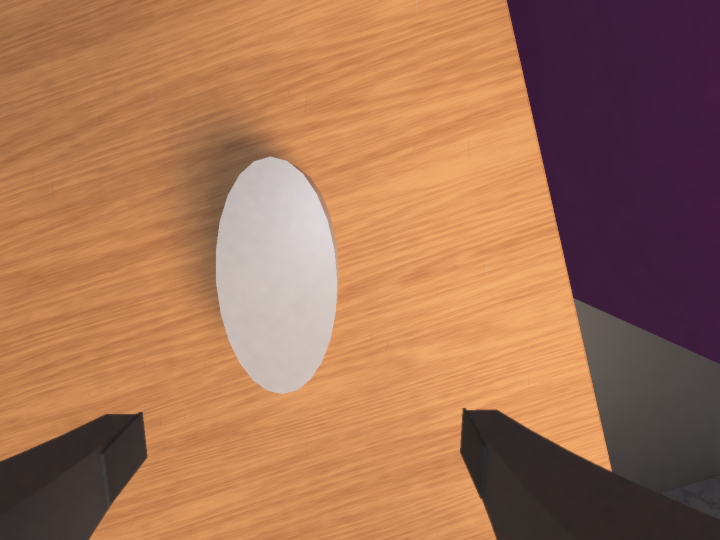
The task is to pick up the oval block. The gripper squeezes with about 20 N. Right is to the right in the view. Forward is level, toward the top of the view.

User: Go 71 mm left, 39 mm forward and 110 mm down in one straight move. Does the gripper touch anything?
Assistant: No
